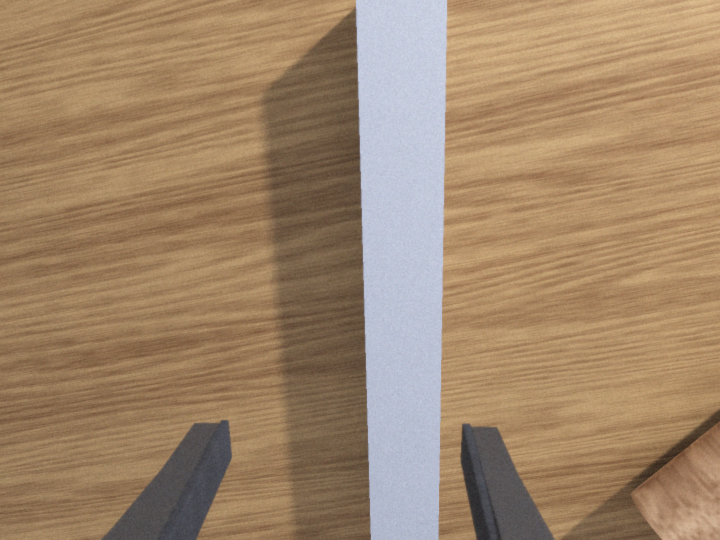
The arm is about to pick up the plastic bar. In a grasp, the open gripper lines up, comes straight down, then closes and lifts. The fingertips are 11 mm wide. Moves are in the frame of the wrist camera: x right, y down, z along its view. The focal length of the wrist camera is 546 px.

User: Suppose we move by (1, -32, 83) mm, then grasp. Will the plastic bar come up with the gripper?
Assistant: No.

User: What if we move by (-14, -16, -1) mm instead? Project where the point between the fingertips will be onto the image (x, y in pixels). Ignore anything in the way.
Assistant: (284, 375)

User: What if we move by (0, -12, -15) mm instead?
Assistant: (342, 405)

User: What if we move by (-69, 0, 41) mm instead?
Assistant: (127, 399)

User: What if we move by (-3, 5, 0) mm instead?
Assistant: (330, 462)

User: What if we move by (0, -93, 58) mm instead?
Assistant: (349, 117)

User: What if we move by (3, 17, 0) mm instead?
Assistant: (358, 512)

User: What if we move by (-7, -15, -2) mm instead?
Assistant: (314, 377)

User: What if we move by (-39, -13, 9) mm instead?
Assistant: (192, 379)
